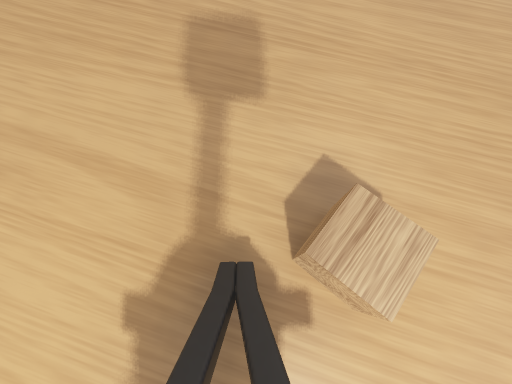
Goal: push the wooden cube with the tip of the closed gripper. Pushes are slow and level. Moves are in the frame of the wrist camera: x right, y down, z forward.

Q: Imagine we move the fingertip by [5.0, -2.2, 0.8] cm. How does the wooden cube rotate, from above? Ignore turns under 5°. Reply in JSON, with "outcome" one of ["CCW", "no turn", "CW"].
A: {"outcome": "CW"}

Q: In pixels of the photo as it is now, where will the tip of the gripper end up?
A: [330, 224]

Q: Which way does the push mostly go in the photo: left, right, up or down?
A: right

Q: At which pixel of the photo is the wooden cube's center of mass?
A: [354, 251]

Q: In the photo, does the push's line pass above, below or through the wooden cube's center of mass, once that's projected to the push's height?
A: Above it

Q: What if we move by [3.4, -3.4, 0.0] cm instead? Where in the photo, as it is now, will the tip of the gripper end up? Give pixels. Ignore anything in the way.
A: [302, 201]
